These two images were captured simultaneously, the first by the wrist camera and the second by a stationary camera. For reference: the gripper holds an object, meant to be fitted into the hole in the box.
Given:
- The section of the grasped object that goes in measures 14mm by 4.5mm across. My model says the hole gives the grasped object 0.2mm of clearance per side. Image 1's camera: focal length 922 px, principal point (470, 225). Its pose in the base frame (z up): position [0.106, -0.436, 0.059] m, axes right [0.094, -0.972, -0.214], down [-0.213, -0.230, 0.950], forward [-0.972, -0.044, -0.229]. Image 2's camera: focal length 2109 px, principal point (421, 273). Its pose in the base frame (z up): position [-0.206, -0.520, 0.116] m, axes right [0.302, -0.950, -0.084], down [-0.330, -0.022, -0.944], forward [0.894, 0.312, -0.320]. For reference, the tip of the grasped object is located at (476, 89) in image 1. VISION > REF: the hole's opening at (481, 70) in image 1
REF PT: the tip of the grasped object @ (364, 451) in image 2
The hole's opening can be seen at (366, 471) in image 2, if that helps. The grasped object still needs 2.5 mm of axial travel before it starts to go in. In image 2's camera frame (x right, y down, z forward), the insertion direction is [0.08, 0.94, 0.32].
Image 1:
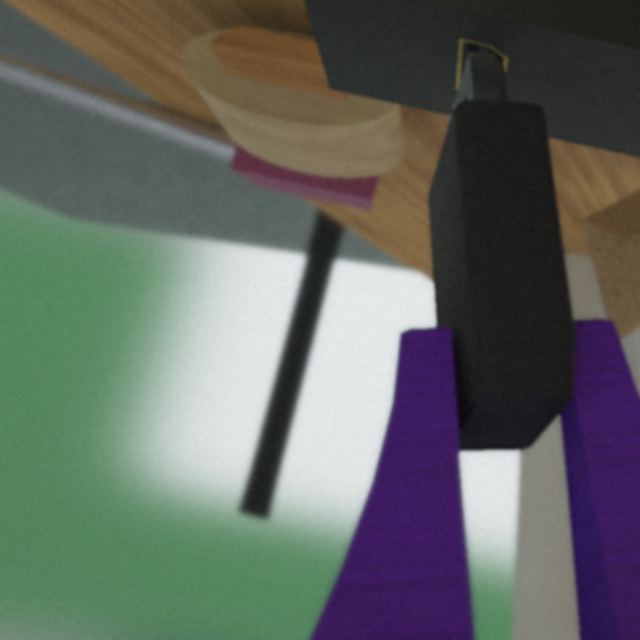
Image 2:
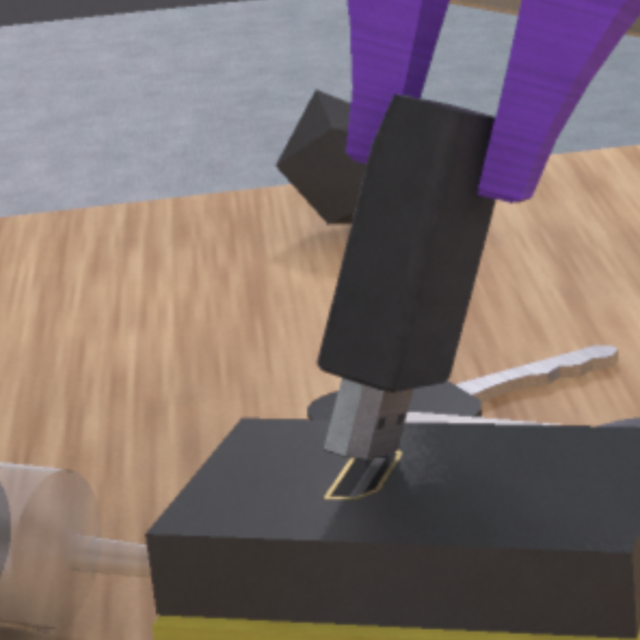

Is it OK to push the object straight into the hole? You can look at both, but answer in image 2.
Not yet. Swing the object's back end 20° left and 11° towards the camera, pivoting on its tip. Turn it 8° counterclockwise, as seen from its back end. Then guide it straight in.
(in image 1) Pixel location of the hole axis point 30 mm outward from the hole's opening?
(424, 315)
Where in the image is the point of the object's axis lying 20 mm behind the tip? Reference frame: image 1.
(490, 237)
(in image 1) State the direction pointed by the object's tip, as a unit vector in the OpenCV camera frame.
[-0.07, -0.87, 0.49]
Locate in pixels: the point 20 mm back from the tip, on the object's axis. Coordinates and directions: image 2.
(407, 283)
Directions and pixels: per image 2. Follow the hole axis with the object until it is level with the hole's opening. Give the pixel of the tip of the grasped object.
(366, 471)
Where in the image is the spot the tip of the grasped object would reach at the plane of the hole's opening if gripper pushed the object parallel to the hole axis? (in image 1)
(480, 70)
